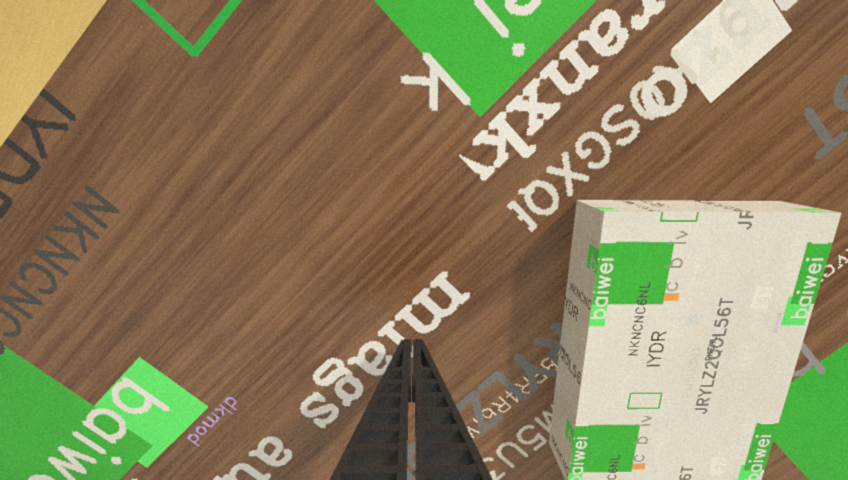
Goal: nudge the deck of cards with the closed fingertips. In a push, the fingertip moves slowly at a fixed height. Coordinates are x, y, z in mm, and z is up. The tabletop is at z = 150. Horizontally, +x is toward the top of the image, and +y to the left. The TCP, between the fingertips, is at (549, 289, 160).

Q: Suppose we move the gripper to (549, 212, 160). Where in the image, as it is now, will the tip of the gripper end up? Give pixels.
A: (640, 343)

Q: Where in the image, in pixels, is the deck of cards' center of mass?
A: (671, 346)

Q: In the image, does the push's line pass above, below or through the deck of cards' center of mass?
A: Through it

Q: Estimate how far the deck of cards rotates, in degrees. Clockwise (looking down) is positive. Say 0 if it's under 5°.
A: 0
